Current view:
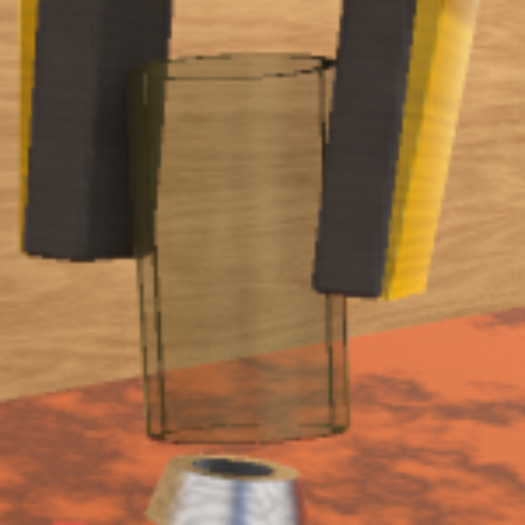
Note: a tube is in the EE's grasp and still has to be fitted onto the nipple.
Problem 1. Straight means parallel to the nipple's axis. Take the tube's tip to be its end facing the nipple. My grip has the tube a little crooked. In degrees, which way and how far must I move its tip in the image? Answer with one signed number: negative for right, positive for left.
8°
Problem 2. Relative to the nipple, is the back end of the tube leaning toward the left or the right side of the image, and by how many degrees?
Toward the left side, 8 degrees
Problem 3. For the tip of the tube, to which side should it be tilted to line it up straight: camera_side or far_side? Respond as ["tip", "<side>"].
["tip", "far_side"]
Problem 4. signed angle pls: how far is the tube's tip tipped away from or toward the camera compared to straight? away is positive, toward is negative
-3°
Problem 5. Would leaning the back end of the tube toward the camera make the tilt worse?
No
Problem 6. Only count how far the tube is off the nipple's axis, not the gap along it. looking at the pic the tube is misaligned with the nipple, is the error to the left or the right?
to the right
